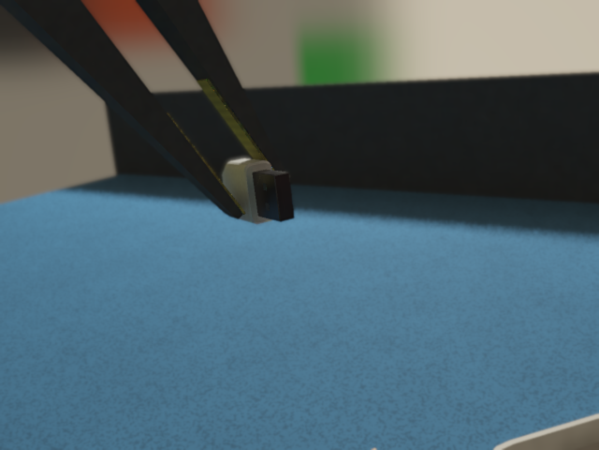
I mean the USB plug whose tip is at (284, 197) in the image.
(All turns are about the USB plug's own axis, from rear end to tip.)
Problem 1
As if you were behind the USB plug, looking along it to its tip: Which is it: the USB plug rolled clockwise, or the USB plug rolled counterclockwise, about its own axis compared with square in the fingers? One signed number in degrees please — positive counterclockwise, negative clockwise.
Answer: 30
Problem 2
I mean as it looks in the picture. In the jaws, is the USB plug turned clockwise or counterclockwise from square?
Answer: clockwise
